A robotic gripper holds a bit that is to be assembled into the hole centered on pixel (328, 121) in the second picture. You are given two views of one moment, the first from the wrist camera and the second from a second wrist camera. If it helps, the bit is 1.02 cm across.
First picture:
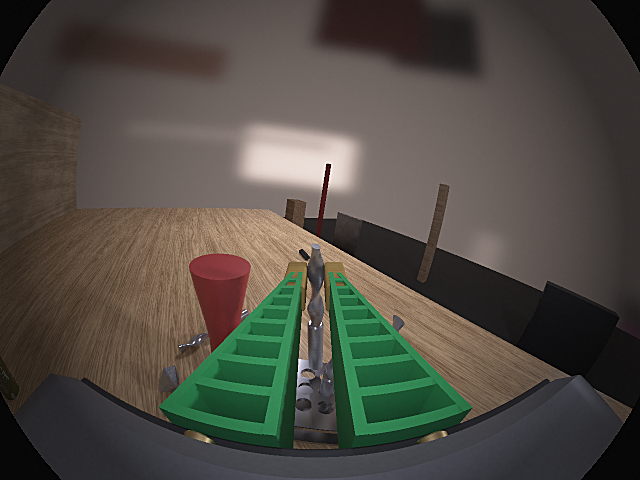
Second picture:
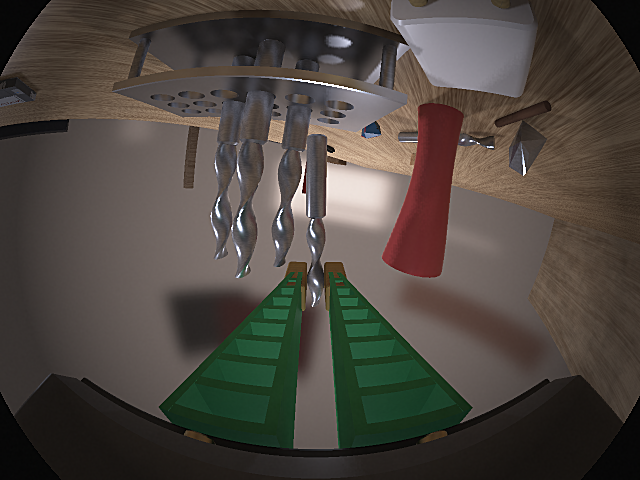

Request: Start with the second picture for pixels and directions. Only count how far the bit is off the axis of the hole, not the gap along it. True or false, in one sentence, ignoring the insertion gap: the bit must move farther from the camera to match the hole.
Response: False, it must not move farther from the camera.

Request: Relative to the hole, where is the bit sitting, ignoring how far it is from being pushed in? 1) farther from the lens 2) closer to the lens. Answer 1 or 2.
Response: 1

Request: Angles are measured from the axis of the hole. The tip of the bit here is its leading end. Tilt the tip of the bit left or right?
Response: Right

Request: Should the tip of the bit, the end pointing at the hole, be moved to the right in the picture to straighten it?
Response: Yes

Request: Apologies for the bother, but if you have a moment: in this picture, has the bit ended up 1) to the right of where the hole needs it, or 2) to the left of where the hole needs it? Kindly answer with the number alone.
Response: 2

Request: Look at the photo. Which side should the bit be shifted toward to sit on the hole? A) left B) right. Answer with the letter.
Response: B
